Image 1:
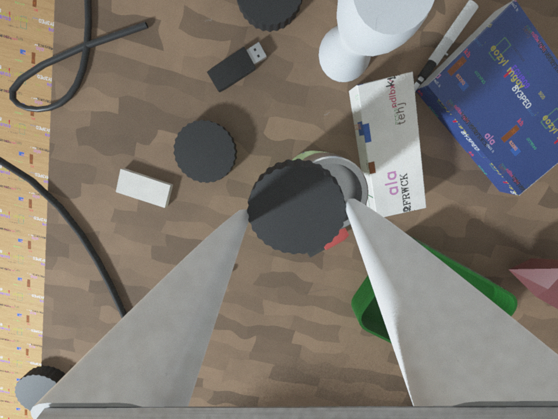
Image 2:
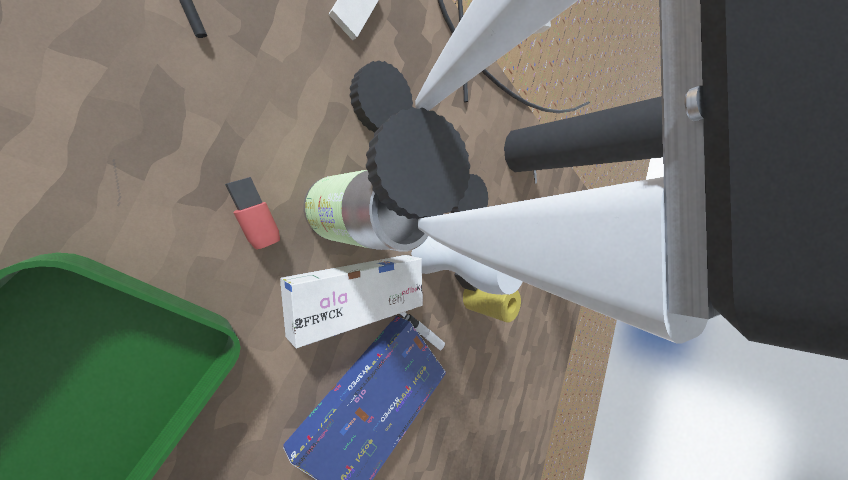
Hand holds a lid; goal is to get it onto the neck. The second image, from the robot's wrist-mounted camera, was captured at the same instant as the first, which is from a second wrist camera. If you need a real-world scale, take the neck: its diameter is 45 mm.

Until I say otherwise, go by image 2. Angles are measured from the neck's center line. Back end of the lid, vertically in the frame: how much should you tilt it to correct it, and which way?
8°, down
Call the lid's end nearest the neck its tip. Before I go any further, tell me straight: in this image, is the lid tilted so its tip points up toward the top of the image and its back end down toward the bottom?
No
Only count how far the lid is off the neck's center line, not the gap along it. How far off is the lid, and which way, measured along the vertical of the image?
21.0 mm toward the top
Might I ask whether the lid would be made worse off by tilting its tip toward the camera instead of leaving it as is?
No
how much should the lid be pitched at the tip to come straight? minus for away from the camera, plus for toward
+11°
